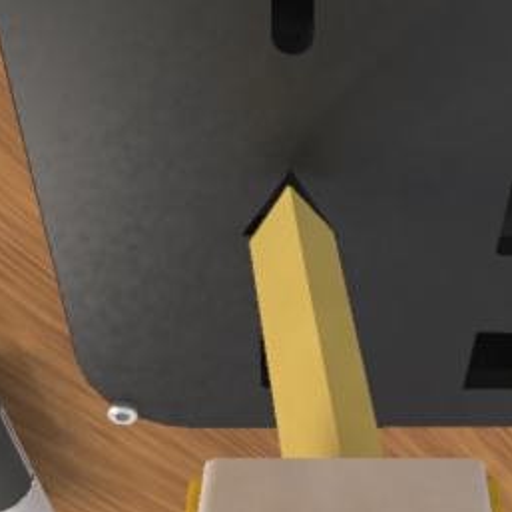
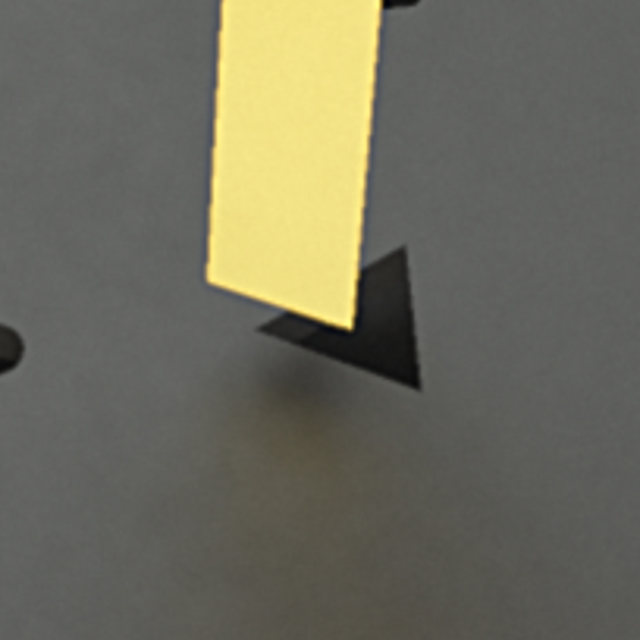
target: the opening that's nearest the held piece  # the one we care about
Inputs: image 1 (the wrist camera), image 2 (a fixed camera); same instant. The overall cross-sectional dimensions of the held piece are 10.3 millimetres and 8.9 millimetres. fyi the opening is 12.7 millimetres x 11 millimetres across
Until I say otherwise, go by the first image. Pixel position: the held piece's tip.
(290, 220)

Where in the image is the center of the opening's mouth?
(289, 215)

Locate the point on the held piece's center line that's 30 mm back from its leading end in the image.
(331, 438)

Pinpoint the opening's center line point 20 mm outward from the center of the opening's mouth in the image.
(291, 333)

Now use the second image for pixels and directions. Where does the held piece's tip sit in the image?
(296, 275)

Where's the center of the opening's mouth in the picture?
(360, 321)

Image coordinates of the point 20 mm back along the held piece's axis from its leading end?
(312, 55)

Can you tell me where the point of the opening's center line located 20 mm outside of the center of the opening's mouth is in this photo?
(354, 137)

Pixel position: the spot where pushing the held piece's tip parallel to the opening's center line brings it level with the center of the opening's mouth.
(298, 326)

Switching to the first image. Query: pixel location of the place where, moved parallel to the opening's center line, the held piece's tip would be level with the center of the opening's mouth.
(290, 189)

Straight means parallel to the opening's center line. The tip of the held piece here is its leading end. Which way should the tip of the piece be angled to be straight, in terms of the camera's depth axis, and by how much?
Away from the camera, 5°

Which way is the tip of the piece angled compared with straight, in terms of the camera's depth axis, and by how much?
Toward the camera, 5°

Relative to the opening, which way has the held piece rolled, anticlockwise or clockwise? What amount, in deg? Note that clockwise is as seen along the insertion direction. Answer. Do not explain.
anticlockwise, 3°

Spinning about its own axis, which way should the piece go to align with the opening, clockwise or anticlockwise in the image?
It should go clockwise.

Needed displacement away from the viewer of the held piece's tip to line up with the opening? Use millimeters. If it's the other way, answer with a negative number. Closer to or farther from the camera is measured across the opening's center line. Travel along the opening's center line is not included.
4.2

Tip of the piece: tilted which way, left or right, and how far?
7° to the left

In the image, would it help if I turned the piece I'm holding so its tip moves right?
Yes

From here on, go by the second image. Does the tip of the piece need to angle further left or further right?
Further right

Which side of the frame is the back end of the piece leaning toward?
Right
